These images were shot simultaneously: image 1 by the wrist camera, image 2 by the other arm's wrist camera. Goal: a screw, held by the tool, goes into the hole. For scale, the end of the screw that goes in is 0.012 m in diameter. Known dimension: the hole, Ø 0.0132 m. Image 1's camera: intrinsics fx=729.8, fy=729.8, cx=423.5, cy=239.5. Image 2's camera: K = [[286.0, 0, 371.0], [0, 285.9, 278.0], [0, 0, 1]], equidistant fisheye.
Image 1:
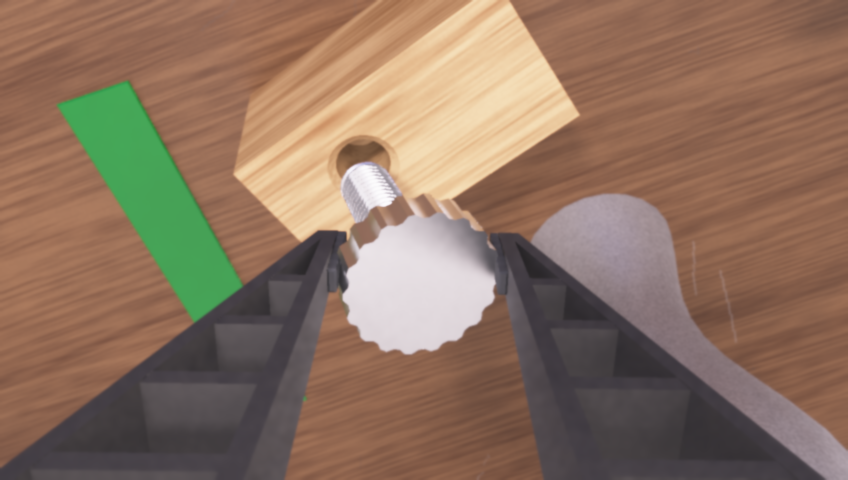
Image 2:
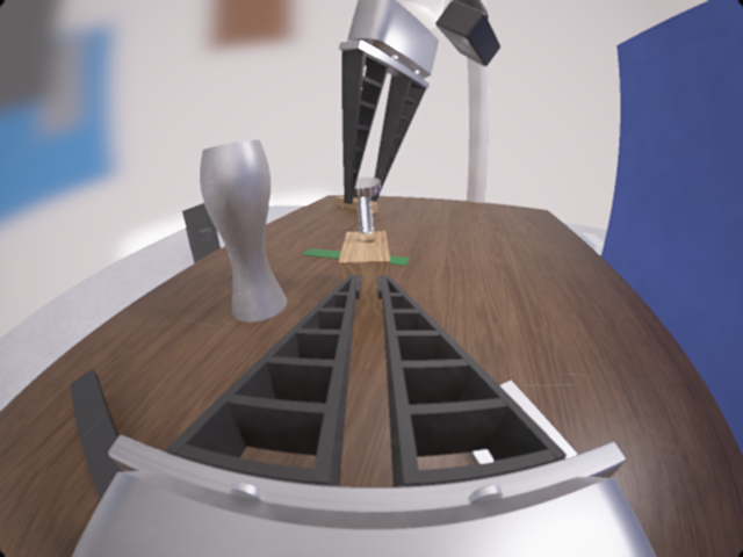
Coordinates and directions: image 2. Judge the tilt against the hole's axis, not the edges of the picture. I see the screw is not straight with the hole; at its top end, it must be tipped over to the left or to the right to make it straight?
It must be tipped to the right.

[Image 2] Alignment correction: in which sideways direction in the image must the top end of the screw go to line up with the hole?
Right

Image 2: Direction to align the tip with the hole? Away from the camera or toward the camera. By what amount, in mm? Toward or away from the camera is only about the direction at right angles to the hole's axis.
0.0 mm

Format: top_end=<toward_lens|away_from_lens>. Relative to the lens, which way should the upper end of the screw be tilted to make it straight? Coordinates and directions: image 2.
top_end=away_from_lens

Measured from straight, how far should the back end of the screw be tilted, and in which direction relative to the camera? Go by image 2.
11°, away from the camera

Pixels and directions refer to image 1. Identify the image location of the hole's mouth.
(363, 168)

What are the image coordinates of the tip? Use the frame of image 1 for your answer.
(365, 185)

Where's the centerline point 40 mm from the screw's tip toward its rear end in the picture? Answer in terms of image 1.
(415, 271)

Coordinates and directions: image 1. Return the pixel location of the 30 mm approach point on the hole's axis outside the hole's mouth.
(370, 236)

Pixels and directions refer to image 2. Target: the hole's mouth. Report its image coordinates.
(367, 239)

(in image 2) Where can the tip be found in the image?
(366, 231)

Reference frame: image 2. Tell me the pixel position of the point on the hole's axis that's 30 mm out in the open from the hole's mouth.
(365, 207)

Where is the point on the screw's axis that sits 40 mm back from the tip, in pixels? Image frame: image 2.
(362, 188)

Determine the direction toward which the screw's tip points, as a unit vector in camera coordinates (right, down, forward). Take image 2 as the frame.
[0.07, 0.79, 0.61]

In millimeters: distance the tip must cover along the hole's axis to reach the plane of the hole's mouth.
8.2 mm

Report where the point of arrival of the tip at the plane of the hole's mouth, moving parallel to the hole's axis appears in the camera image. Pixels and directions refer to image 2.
(367, 239)

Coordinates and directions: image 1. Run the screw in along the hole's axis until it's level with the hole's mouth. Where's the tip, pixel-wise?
(363, 168)
